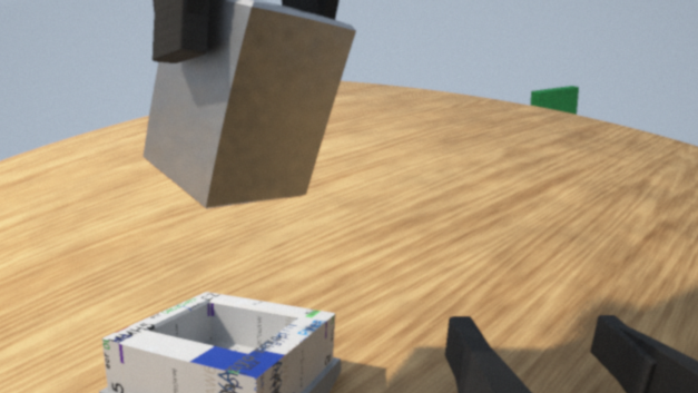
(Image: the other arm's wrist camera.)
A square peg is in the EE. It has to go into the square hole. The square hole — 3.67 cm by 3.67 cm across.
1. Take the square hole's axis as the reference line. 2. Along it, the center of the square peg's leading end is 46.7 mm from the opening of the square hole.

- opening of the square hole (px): [225, 322]
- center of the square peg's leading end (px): [222, 178]
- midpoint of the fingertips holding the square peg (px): [248, 66]
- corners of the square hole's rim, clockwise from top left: [146, 329], [209, 299], [299, 315], [247, 351]
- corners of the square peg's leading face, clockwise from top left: [147, 161], [235, 154], [299, 196], [206, 209]
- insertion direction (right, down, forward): [-0.05, 0.96, 0.29]
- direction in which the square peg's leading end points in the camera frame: [-0.28, 0.80, 0.53]
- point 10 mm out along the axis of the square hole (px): [225, 292]
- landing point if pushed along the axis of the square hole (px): [222, 327]
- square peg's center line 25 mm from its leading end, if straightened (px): [225, 94]
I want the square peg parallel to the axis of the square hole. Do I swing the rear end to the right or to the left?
left
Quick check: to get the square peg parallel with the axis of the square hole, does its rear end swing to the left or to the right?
left
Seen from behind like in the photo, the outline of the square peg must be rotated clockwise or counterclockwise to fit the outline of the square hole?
counterclockwise
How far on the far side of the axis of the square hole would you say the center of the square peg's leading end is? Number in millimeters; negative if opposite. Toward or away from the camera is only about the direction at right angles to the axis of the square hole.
-5.3
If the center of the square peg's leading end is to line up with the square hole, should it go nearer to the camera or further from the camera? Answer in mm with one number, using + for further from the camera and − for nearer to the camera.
5.3
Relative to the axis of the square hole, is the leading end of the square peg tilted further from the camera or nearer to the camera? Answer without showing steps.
further
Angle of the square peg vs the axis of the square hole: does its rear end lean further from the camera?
no
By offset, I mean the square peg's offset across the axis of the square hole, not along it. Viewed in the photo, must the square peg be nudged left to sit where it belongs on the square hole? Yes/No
No
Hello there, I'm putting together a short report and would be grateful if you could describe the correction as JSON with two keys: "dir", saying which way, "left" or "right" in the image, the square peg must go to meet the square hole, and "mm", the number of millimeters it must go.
{"dir": "right", "mm": 1.0}
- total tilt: 21.2 degrees
